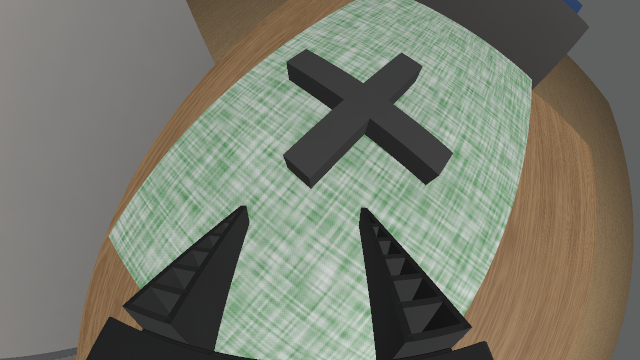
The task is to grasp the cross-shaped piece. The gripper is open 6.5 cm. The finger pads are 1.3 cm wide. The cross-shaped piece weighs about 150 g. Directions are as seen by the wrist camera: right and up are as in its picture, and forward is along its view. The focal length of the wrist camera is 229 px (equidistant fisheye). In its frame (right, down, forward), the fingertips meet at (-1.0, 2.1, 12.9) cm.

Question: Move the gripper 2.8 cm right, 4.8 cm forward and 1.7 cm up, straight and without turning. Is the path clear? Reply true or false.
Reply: false

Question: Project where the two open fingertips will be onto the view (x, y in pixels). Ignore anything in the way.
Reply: (301, 184) and (384, 185)
